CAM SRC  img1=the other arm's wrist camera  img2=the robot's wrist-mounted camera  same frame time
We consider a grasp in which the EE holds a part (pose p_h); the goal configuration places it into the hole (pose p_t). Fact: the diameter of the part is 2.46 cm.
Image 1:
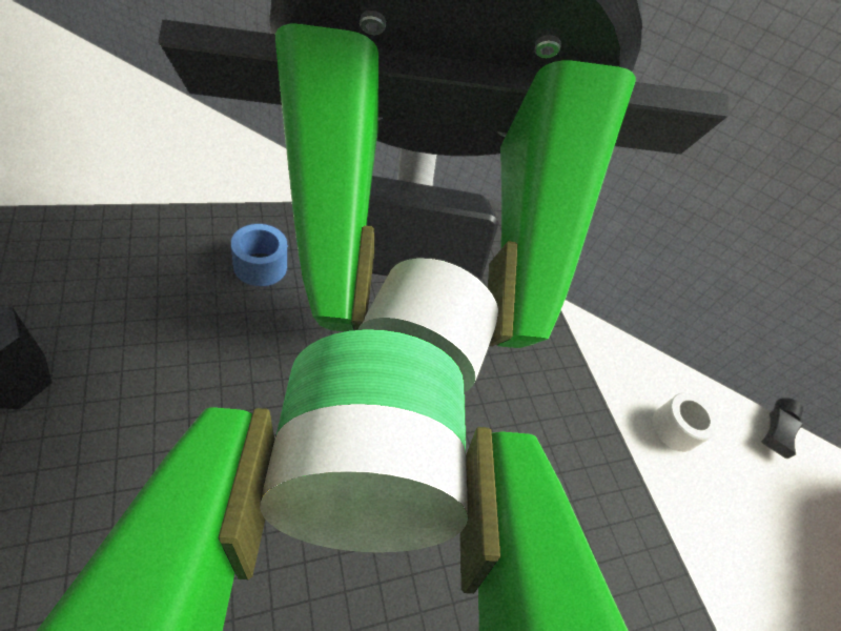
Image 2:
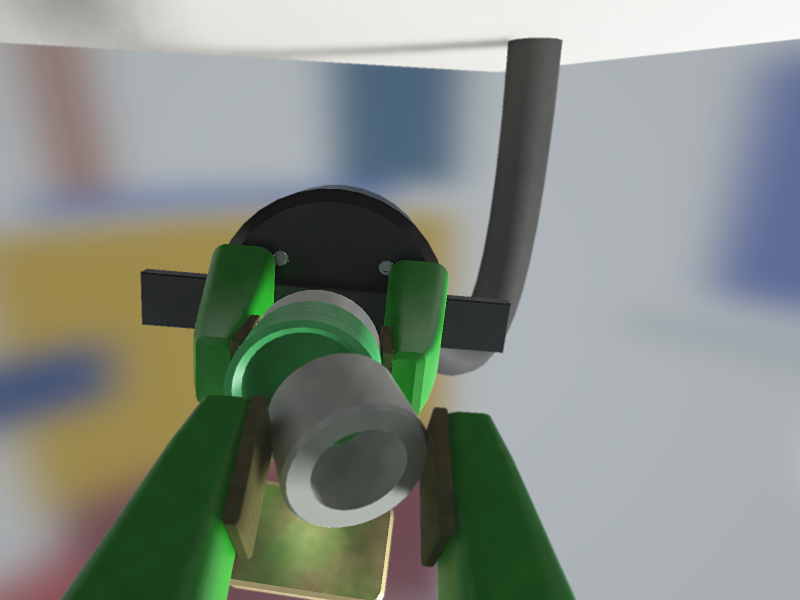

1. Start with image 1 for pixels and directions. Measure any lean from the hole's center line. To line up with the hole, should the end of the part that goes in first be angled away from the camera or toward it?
toward
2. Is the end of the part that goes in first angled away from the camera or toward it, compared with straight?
away
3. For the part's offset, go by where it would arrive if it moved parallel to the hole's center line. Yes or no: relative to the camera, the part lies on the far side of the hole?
Yes
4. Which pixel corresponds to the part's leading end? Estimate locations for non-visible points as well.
(414, 359)
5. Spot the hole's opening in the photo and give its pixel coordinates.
(377, 385)
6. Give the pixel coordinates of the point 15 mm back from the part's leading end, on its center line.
(441, 301)
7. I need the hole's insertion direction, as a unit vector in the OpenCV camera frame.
[-0.03, 0.74, -0.67]
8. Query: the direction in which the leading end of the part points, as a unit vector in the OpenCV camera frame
[-0.37, 0.76, -0.54]
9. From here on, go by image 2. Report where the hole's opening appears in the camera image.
(303, 395)
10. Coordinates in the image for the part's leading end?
(335, 411)
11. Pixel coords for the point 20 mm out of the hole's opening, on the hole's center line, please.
(287, 450)
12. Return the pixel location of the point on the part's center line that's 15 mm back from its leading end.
(358, 467)
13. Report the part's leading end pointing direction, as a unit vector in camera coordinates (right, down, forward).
[-0.36, -0.41, 0.84]
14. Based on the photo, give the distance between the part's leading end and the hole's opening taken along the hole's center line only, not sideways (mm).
7 mm
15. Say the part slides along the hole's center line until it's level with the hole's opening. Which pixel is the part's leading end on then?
(337, 394)
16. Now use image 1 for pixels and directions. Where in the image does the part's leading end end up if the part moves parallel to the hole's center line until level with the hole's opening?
(413, 390)
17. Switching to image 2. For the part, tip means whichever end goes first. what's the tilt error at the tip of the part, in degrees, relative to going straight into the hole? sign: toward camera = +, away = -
+6°
